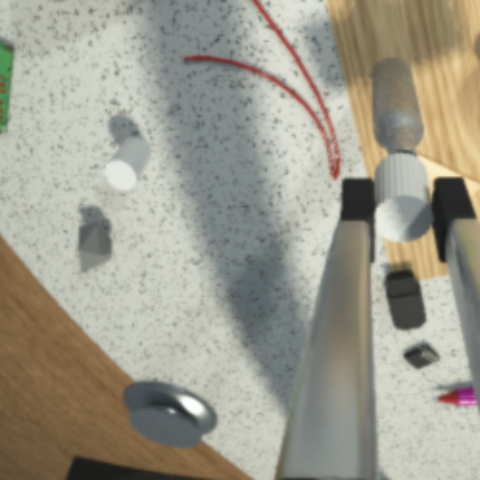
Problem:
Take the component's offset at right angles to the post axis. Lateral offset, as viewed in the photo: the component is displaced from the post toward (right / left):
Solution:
Left

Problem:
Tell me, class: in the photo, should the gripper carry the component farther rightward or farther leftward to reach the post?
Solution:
It should carry it farther rightward.
